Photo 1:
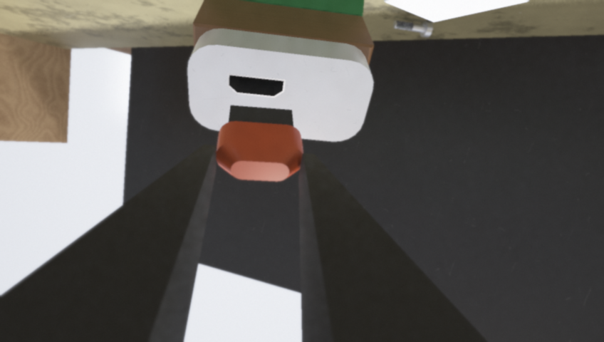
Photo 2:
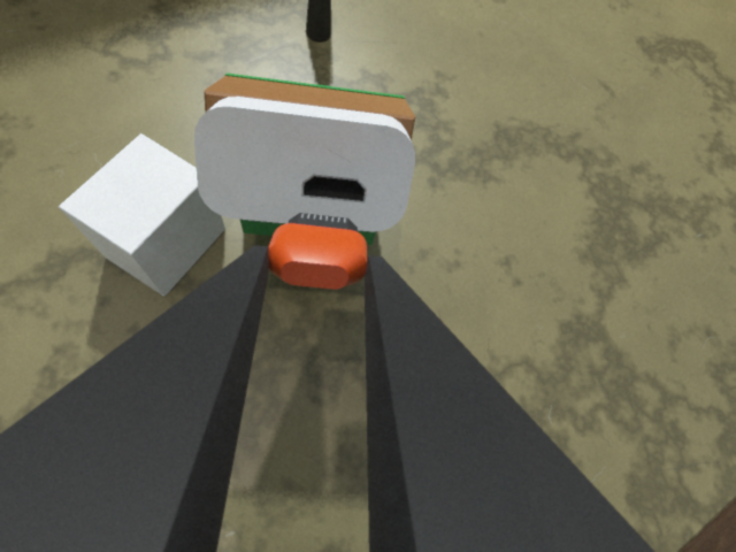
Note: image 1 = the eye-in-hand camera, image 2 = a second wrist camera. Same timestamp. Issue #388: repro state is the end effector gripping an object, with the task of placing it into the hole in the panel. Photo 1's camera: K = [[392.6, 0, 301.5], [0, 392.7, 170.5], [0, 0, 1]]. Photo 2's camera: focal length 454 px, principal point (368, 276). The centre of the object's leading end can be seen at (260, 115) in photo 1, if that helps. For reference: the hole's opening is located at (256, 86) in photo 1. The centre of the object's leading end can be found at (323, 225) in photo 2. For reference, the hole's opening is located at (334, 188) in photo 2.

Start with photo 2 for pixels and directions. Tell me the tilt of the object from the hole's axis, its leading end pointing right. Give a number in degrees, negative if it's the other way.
2

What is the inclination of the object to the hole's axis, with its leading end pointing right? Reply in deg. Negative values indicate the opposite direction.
2

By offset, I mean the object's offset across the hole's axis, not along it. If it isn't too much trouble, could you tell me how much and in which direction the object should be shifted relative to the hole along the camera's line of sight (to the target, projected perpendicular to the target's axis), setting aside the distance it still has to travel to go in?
2.8 mm toward the camera
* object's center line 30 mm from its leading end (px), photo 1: (260, 169)
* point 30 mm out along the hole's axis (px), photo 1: (251, 127)
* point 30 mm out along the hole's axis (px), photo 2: (333, 223)
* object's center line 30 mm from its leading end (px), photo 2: (315, 273)
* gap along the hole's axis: 26.3 mm
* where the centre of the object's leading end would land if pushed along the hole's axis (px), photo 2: (325, 194)
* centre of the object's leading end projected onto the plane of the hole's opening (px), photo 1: (264, 80)
